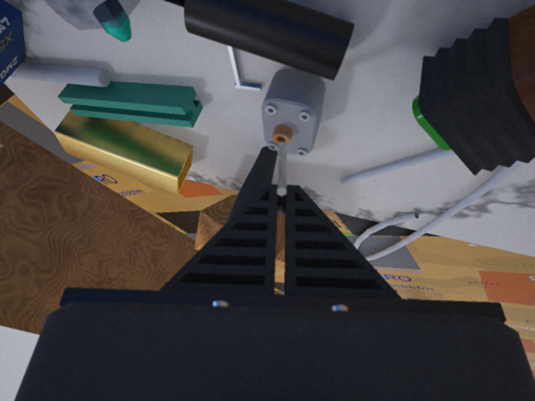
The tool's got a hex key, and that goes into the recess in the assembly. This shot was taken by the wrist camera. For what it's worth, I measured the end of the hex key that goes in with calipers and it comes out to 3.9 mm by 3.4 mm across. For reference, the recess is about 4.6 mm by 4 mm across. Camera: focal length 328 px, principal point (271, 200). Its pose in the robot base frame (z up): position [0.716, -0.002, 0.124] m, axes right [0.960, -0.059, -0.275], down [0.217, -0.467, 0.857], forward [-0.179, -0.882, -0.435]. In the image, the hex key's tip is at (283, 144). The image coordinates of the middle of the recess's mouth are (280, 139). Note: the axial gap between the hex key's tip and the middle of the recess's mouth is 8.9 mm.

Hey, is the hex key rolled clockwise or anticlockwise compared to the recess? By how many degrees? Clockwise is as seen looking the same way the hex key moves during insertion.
Hard to tell from this view: probably between 44 degrees clockwise and 6 degrees anticlockwise. I'd look again from closer, or from another side.
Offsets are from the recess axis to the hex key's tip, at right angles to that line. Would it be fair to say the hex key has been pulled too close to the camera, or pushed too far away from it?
pulled
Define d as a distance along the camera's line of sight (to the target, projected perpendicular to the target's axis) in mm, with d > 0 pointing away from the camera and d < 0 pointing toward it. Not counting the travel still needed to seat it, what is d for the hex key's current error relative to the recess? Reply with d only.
-9.5
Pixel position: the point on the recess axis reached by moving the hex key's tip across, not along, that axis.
(275, 154)
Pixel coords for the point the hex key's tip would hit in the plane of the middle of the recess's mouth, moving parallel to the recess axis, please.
(288, 129)
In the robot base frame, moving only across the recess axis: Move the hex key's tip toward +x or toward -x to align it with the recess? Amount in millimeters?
3.8 mm -x
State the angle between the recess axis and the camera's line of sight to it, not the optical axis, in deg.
54
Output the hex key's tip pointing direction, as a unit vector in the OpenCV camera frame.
[0.04, -0.84, 0.54]
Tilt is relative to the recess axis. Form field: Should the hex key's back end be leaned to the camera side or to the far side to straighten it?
The back end should be leaned 8° to the far side.
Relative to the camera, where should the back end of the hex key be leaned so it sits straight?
Away from the camera
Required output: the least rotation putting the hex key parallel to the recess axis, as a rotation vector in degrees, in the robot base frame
[5, -14, 0]
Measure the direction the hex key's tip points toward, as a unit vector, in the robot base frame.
[-0.25, -0.08, -0.97]
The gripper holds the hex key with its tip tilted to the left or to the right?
The tip is tilted to the left.
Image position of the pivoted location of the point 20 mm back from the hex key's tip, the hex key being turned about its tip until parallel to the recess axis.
(270, 180)
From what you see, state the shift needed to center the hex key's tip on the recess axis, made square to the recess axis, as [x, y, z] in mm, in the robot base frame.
[-3.8, -8.9, 0.0]
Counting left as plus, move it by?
1.7 mm
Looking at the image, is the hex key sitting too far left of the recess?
No
